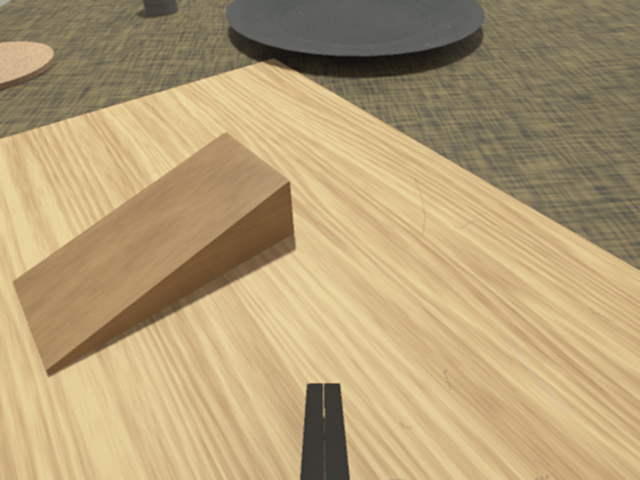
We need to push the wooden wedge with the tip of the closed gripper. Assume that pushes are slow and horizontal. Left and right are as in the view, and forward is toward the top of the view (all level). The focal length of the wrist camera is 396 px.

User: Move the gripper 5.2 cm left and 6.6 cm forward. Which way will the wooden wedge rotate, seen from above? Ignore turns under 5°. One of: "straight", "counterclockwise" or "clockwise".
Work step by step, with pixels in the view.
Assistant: The push goes from [323, 399] to [202, 247].
In the view, it goes mostly up.
The center of mass is at [187, 226].
The push's line passes through the center of mass.
Pushing up, through the center of mass, slides it with almost no turn.
Answer: straight

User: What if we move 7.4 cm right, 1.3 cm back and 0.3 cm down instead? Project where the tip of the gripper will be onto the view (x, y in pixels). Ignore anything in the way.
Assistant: [576, 444]

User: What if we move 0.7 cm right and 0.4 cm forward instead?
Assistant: [347, 386]

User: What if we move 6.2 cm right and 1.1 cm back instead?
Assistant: [537, 435]

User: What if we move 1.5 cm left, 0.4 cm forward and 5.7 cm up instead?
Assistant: [254, 274]

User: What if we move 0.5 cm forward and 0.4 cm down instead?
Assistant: [323, 388]

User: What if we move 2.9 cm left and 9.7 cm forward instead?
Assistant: [261, 199]
